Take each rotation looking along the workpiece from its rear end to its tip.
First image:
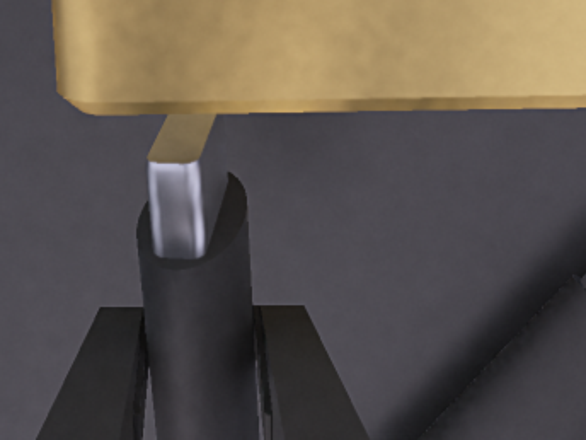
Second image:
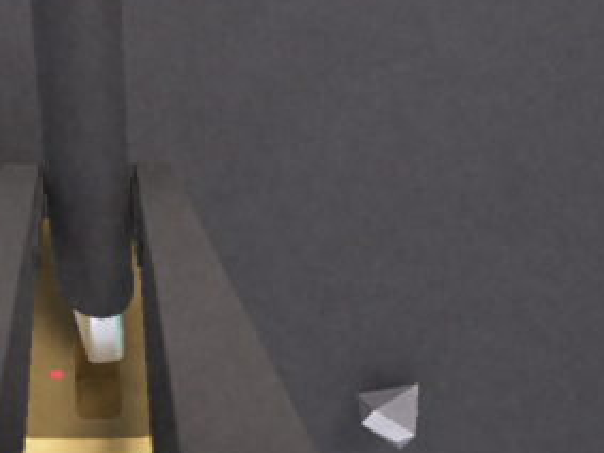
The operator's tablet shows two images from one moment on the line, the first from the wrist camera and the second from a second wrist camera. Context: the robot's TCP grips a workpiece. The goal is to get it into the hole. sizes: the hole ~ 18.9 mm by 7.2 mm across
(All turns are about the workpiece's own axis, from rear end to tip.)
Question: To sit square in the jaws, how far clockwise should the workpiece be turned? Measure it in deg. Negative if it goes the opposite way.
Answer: 11
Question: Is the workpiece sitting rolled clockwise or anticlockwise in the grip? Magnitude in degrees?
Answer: Anticlockwise, 11°
